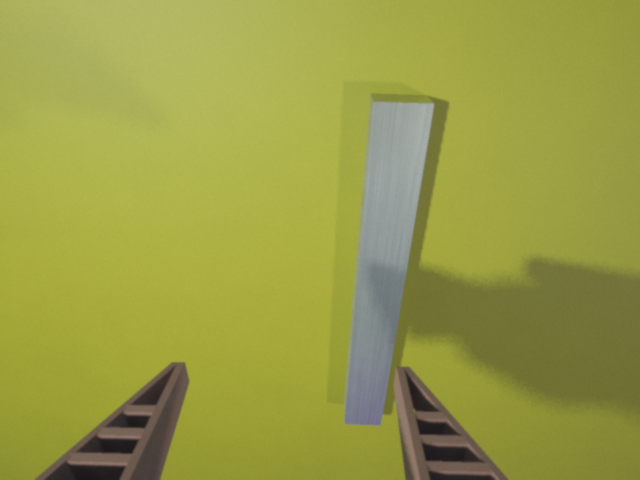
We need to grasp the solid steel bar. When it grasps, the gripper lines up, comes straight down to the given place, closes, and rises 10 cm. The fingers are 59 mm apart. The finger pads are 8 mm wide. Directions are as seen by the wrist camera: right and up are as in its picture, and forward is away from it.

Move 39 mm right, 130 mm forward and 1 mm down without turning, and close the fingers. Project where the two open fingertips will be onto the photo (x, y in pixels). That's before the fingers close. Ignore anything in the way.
(321, 303) and (420, 305)

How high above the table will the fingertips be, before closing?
7 mm

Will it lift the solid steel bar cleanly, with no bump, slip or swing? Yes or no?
Yes

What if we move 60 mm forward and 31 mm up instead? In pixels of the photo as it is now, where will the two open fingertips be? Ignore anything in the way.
(232, 256) and (369, 258)
